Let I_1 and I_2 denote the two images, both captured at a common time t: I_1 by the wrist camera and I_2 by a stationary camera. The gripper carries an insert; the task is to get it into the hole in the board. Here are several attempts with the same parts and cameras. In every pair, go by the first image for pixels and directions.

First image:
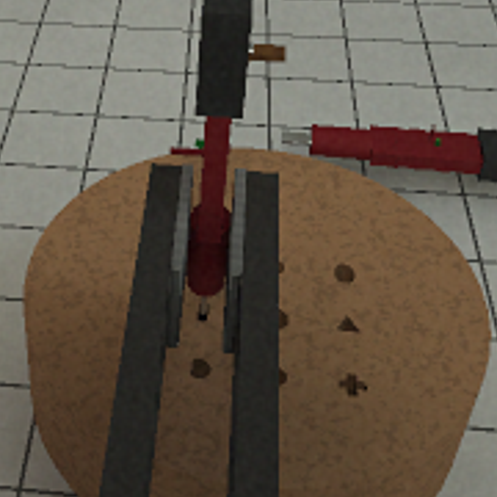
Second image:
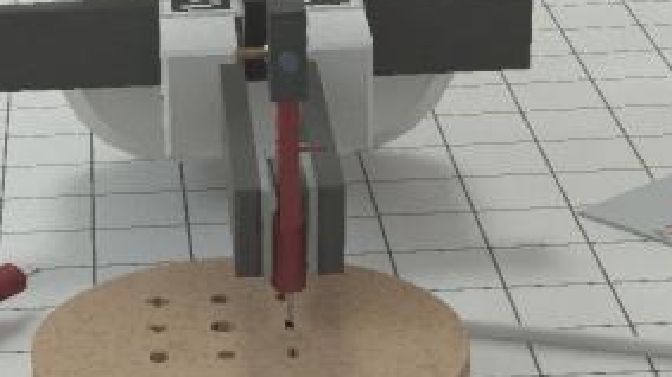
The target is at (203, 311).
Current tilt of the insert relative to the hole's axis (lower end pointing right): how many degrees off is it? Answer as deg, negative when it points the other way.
0
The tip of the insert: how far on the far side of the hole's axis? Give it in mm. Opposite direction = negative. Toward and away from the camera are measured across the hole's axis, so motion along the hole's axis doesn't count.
0.0

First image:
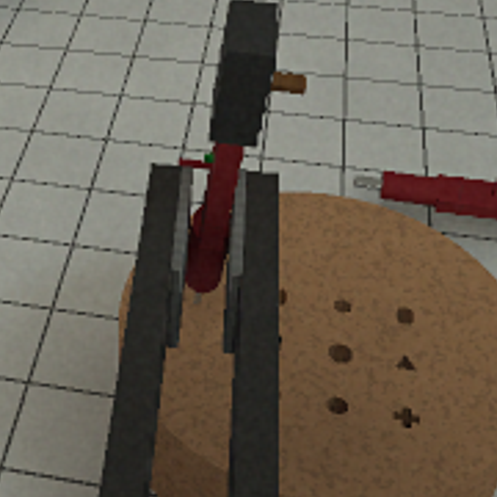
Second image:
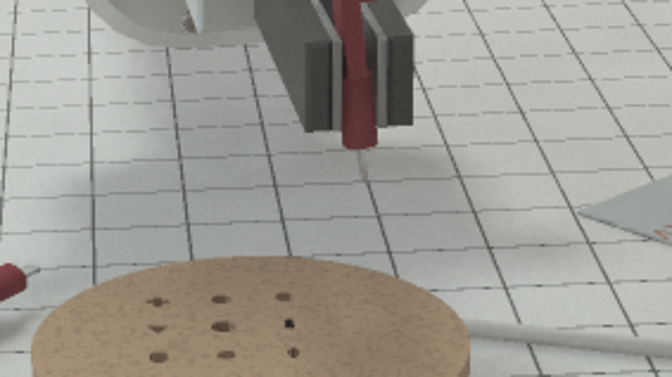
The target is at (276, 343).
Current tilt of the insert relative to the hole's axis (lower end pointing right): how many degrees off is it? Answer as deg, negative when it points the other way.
-5
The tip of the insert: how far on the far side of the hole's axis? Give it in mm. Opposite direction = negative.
-11.4
